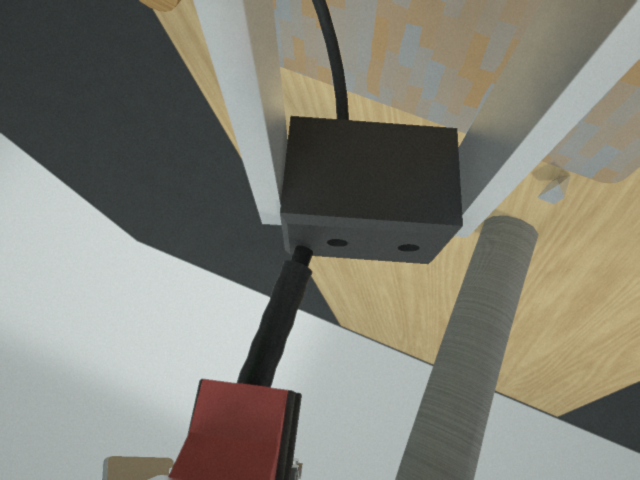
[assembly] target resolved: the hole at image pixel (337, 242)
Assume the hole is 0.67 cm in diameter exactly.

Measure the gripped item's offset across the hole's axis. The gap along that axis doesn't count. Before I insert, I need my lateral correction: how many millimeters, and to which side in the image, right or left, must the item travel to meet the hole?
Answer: 10.1 mm, right

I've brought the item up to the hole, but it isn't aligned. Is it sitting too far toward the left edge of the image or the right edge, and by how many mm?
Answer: The left edge, 10.1 mm

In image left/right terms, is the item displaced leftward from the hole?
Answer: Yes

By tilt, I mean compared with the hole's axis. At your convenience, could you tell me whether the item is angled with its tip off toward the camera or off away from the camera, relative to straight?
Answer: Away

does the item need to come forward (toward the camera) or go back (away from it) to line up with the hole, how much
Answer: forward, 5.8 mm

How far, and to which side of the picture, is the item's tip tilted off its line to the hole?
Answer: 15° to the right

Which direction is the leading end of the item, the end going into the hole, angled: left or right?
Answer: right

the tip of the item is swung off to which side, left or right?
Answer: right
